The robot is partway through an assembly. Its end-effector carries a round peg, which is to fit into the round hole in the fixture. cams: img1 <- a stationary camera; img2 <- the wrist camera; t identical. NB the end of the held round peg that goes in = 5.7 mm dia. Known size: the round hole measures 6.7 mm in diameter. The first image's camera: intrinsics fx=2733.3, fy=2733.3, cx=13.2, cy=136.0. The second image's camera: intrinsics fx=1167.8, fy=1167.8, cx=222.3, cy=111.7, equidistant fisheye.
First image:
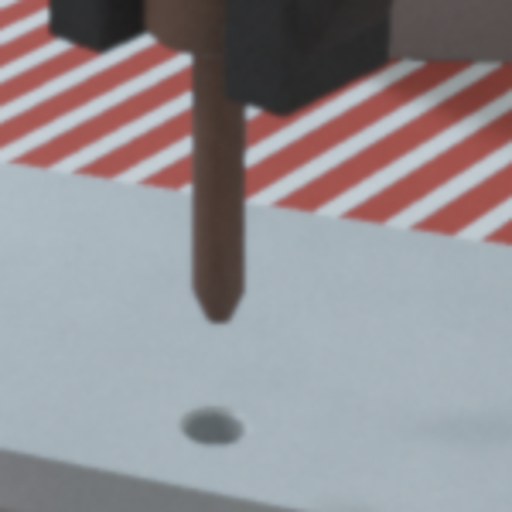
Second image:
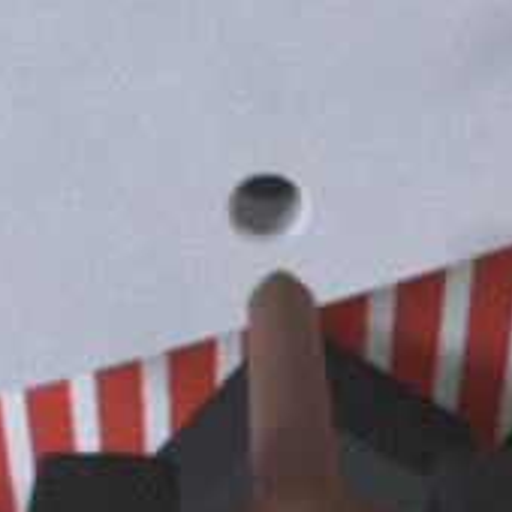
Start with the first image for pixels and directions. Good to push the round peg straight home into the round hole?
Yes. It's lined up and straight, so guide it straight in.
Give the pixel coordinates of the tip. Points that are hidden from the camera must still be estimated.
(218, 317)
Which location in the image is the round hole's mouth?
(215, 425)
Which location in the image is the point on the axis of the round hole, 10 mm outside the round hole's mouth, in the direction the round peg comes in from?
(214, 347)
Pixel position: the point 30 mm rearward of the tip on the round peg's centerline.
(219, 62)
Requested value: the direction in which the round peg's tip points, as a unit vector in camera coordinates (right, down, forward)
[0.03, 0.89, 0.45]
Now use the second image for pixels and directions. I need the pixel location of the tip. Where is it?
(279, 285)
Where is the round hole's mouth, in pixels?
(268, 208)
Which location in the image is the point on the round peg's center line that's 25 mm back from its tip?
(295, 483)
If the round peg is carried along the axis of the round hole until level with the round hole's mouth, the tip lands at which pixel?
(273, 207)
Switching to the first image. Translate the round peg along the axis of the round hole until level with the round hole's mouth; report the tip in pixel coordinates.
(219, 426)
